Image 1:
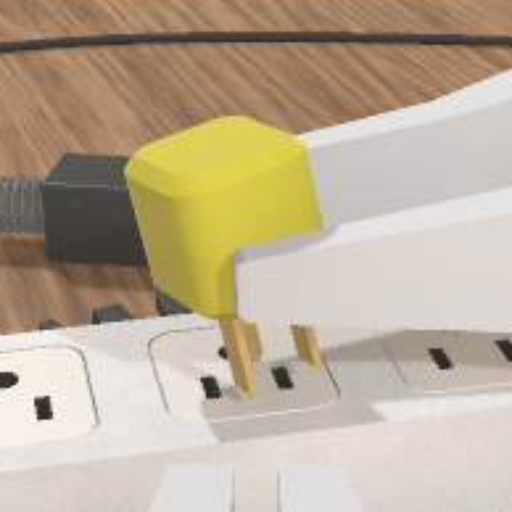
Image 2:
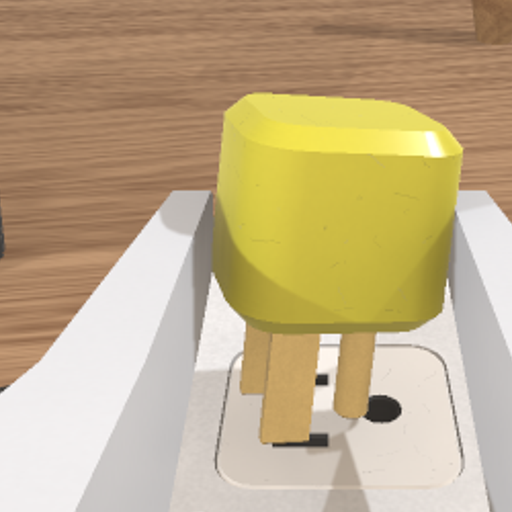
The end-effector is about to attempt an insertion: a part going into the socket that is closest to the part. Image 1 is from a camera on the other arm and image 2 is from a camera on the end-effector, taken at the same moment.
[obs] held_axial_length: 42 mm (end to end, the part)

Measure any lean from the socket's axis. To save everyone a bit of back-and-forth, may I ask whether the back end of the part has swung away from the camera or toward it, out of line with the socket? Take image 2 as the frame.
Away
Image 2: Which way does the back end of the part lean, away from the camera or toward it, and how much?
Away from the camera, 10.6 degrees.
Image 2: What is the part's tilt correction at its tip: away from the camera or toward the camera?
The tip needs 10.6° away from the camera.
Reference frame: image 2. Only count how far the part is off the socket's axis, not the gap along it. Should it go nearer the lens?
No
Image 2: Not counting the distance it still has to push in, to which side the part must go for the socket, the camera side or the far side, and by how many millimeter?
To the far side, 3.6 mm.
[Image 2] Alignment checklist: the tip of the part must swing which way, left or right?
right
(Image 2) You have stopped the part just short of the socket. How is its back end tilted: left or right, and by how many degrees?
Right, 6.3°
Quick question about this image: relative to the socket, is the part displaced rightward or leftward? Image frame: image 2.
It's displaced leftward.
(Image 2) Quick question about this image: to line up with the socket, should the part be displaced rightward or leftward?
It should be displaced rightward.
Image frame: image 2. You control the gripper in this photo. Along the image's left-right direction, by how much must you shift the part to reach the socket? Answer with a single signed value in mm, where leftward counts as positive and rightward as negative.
-4.1 mm
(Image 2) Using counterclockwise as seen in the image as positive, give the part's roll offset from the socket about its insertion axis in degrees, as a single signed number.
16.1
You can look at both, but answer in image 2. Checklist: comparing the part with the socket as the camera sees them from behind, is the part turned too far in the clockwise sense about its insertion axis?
No
